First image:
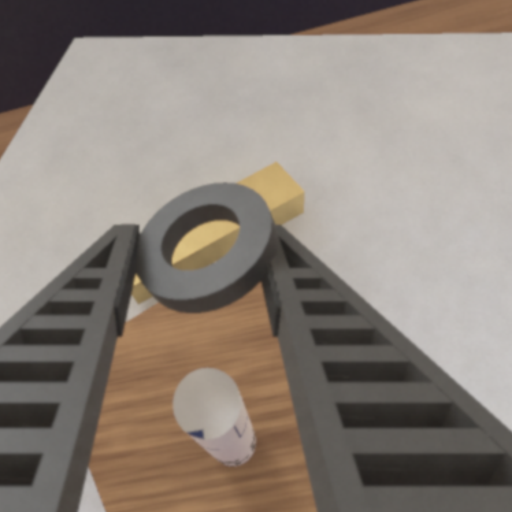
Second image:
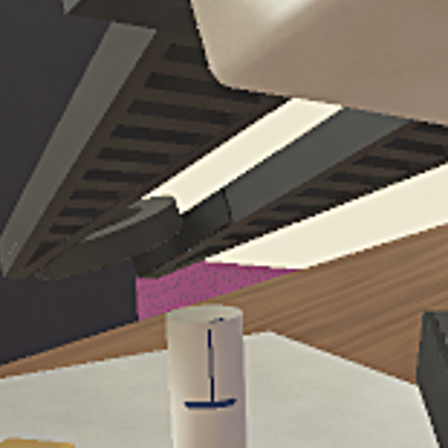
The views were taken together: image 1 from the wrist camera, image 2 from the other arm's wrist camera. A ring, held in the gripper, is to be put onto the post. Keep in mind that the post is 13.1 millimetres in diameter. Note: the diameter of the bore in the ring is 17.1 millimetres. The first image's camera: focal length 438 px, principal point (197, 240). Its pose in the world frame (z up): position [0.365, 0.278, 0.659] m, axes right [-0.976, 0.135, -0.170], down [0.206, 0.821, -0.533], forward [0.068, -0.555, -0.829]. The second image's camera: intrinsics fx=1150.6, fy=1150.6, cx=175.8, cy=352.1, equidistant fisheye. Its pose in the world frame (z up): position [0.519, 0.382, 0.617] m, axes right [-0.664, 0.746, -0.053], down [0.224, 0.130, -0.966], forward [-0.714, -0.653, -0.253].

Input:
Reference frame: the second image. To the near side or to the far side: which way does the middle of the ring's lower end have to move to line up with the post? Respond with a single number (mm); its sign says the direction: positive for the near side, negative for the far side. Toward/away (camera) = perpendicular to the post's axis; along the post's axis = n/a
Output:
24

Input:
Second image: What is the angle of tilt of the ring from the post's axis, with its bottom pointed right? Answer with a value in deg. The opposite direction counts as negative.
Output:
15

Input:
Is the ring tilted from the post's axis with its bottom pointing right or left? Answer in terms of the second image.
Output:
right
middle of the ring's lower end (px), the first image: (209, 251)
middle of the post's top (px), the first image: (206, 402)
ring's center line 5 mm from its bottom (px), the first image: (200, 237)
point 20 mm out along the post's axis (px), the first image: (186, 372)
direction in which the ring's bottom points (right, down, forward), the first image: [0.38, 0.61, 0.69]
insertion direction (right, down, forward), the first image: [0.17, 0.53, 0.83]
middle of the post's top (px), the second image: (203, 313)
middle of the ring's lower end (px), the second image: (109, 250)
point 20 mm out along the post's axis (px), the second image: (198, 196)
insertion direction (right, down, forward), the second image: [0.05, 0.97, 0.25]
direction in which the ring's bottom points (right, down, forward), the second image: [0.31, 0.91, 0.27]
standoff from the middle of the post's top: 8 mm
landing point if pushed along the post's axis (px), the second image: (112, 291)
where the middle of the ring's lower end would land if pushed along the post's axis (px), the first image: (214, 270)
